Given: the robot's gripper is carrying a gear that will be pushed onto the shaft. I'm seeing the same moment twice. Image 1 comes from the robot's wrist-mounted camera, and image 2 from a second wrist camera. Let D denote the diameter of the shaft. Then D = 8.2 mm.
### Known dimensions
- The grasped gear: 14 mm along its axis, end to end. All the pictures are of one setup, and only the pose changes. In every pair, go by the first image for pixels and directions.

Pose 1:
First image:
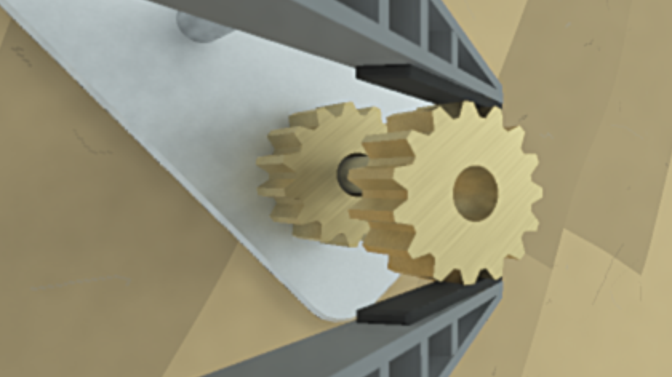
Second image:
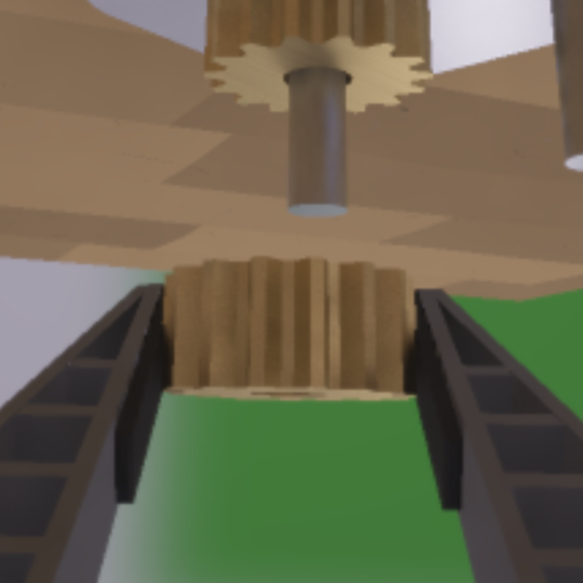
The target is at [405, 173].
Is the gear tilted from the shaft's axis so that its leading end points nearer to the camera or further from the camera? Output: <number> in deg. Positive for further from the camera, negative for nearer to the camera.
0

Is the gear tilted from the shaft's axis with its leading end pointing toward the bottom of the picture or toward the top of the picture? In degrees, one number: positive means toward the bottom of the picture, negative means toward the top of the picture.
0

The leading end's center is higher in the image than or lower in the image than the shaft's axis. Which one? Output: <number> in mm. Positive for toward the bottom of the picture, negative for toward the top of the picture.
4

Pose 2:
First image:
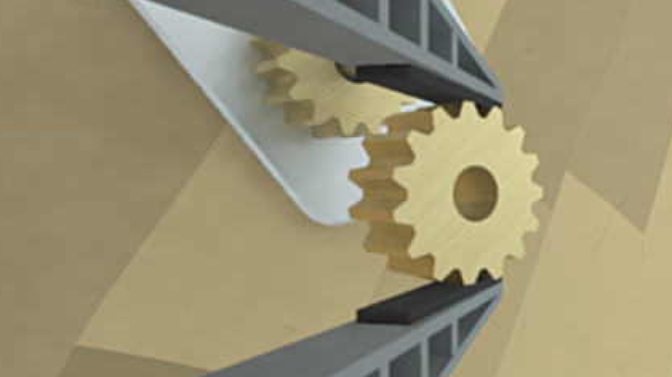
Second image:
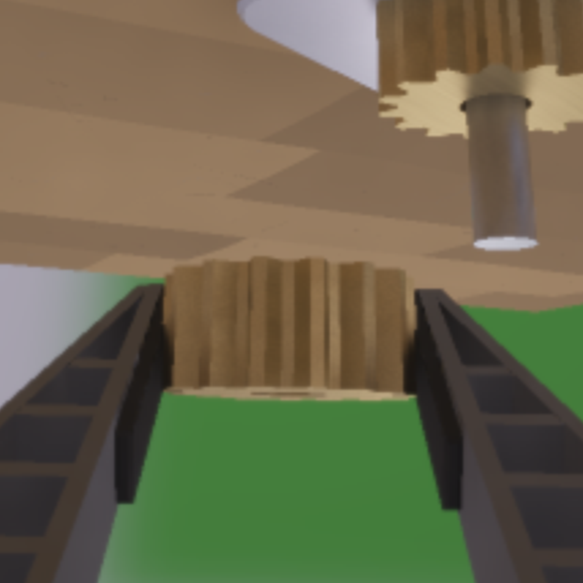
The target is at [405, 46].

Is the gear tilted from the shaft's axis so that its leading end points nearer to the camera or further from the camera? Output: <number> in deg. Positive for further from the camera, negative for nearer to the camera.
0

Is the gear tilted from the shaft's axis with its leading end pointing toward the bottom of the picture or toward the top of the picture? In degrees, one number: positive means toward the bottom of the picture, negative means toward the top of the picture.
0

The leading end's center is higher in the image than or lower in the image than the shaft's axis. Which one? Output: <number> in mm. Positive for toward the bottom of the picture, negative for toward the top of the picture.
28
